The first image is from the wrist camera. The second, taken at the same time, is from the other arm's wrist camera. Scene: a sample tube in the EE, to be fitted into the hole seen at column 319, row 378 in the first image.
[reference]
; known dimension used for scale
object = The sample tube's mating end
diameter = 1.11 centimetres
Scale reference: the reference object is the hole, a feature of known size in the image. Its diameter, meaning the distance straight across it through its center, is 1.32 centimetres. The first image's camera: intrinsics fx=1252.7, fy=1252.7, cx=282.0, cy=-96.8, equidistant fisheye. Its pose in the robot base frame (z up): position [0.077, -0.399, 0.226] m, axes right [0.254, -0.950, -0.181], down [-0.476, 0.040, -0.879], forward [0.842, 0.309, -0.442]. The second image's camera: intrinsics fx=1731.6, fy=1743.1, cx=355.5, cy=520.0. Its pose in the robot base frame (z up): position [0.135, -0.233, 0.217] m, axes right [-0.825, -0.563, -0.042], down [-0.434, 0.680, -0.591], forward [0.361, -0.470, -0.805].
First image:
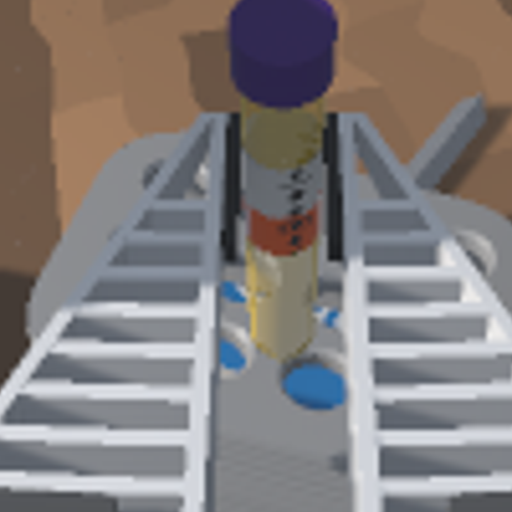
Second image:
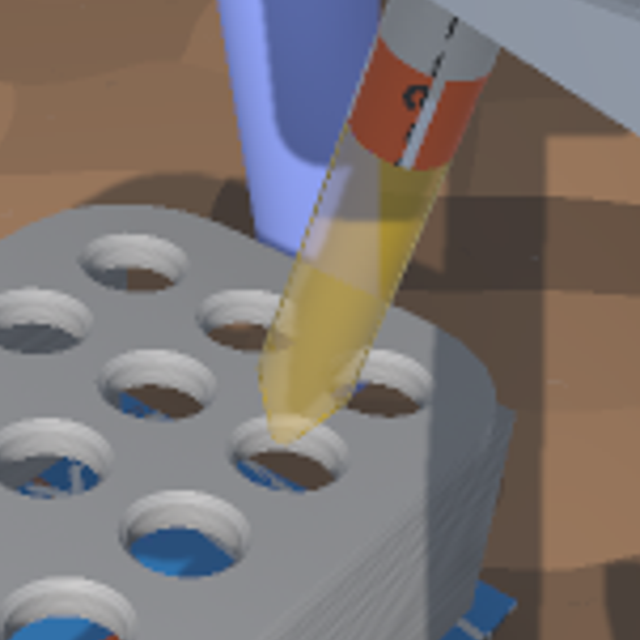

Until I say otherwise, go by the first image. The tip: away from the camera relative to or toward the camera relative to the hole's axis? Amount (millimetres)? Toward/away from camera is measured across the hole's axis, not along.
2 mm toward

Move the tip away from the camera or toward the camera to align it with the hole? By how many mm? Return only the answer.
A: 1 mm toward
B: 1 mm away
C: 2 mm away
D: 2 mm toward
C

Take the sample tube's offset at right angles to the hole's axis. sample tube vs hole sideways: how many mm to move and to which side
7 mm, right

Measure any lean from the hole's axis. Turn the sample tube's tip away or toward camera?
toward

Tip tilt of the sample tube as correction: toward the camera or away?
As correction, the tip should be tilted 13° toward the camera.
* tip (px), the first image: [282, 354]
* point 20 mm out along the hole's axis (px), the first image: [334, 310]
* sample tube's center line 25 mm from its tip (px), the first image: [282, 288]
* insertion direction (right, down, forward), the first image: [-0.11, 0.85, 0.51]
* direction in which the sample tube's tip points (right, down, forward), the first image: [0.00, 0.73, 0.69]
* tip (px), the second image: [282, 436]
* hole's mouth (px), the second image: [288, 452]
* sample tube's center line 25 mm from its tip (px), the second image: [343, 280]
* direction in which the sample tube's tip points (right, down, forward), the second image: [-0.29, 0.62, 0.73]
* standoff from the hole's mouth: 8 mm
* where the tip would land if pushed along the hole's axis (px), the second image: [275, 490]
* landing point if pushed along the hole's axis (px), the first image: [277, 381]

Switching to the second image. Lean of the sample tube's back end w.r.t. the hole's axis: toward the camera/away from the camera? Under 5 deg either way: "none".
toward

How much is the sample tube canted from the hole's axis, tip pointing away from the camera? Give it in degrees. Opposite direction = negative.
10

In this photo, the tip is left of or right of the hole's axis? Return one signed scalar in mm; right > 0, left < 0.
-1

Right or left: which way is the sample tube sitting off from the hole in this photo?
left
